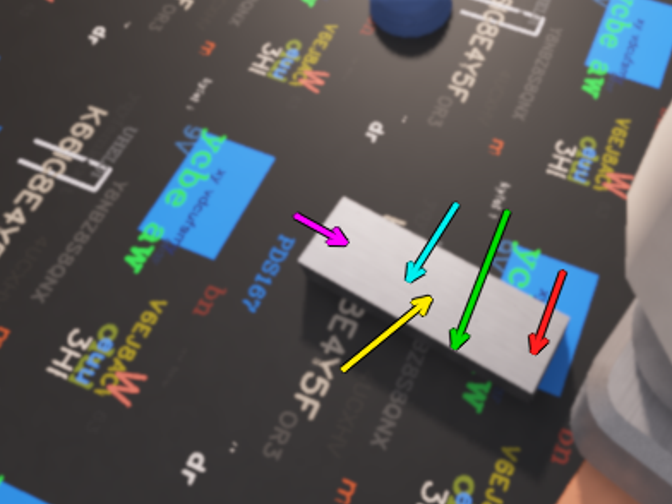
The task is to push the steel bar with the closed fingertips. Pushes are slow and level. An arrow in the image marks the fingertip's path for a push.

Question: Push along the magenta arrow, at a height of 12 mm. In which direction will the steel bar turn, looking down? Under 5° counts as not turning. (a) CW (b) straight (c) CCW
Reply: b
